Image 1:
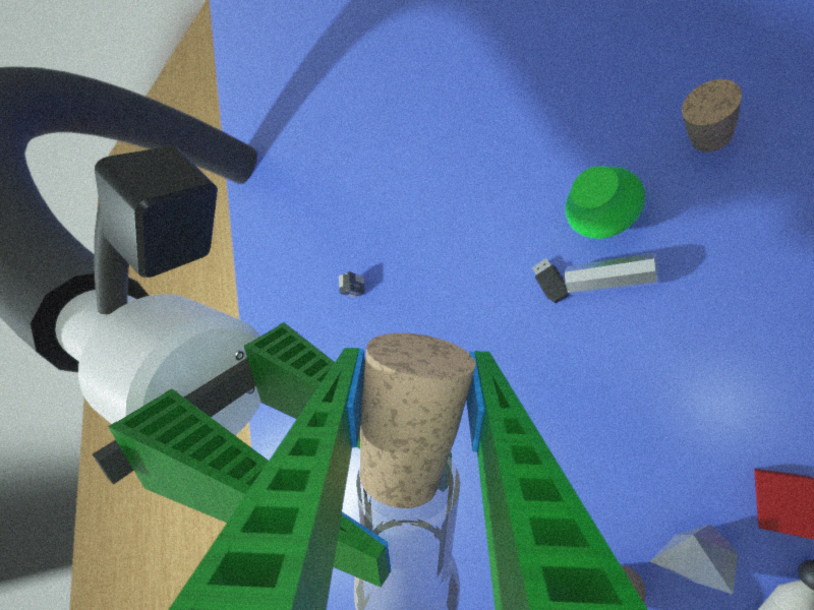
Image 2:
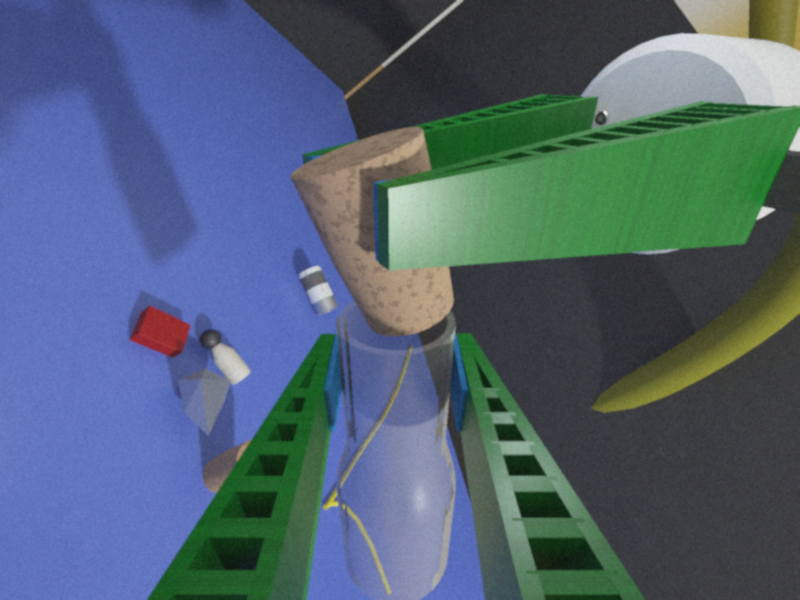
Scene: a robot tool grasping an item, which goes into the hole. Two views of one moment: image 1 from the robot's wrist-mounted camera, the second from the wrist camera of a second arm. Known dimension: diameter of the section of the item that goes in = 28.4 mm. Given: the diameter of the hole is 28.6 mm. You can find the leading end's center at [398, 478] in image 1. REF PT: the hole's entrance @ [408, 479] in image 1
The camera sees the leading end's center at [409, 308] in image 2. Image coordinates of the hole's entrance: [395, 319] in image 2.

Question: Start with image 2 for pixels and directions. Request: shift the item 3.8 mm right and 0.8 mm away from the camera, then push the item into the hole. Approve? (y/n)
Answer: No. That move goes the wrong way. Tilt the item's rear end 17° right, pivoting on its leading end. Shift the item 3.8 mm left and 0.8 mm away from the camera. Then push it straight in.
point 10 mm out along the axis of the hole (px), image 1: [408, 458]
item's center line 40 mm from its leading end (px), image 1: [420, 359]
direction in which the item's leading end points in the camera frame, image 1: [-0.15, 0.94, 0.30]
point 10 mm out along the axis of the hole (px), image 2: [395, 287]
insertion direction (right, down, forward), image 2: [0.00, 0.86, 0.51]
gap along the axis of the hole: 4.0 mm
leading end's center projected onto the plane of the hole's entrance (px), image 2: [409, 321]
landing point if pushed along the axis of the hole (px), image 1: [399, 486]
